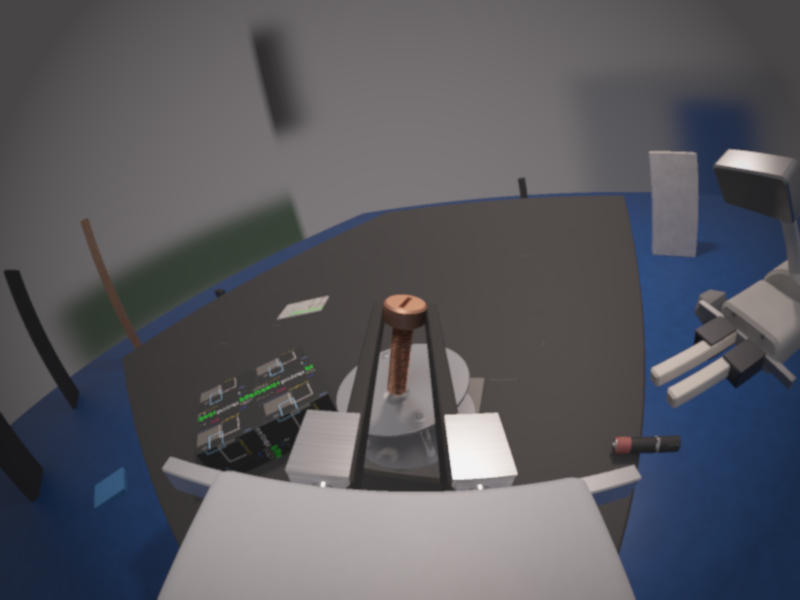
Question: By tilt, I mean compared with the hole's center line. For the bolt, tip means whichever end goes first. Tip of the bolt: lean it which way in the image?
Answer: Right

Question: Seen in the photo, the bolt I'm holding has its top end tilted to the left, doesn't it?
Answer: No

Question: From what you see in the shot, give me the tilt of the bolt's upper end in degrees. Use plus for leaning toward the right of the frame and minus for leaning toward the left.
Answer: 19°

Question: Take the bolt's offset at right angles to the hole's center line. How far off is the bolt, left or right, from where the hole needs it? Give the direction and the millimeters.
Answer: 1.0 mm right

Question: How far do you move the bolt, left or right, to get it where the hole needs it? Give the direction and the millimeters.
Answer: 1.0 mm left

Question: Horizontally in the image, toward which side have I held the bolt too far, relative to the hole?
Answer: The right.
